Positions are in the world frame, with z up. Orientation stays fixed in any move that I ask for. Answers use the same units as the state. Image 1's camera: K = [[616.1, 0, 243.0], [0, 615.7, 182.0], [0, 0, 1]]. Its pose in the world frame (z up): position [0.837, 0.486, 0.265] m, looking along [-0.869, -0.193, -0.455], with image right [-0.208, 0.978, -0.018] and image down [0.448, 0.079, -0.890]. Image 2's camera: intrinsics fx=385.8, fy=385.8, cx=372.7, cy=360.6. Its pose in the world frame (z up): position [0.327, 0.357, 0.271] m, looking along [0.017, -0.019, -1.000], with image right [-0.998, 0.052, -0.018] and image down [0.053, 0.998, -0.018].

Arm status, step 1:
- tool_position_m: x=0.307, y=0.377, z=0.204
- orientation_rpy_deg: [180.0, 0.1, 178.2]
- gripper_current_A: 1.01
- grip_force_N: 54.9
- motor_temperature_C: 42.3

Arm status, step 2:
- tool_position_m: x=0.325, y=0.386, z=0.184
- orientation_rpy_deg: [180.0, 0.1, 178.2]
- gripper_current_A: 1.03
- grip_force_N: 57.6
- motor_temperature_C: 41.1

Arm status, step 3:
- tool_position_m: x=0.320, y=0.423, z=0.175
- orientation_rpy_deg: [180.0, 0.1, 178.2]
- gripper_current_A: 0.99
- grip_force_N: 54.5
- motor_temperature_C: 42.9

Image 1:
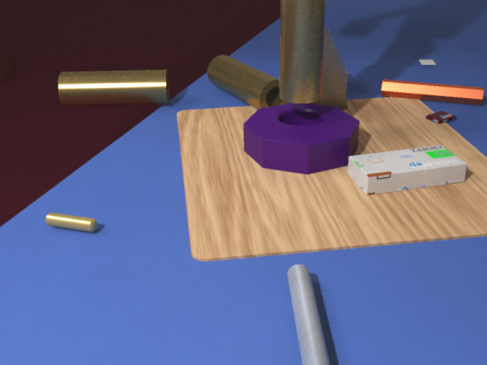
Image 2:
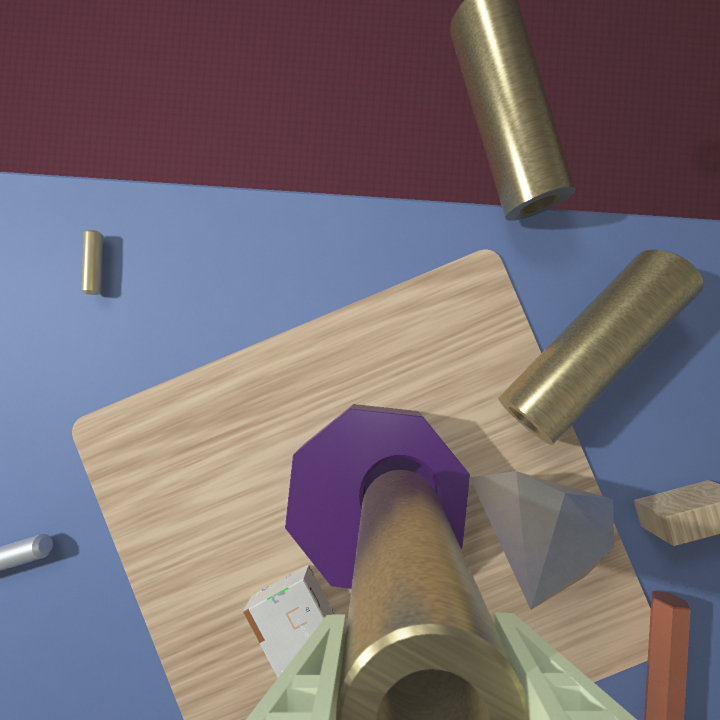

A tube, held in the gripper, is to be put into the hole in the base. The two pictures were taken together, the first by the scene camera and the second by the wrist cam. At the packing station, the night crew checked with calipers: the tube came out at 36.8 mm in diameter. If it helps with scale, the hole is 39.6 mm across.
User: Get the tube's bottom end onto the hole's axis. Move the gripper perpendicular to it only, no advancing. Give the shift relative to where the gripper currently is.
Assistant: x=-0.001, y=0.001, z=0.000
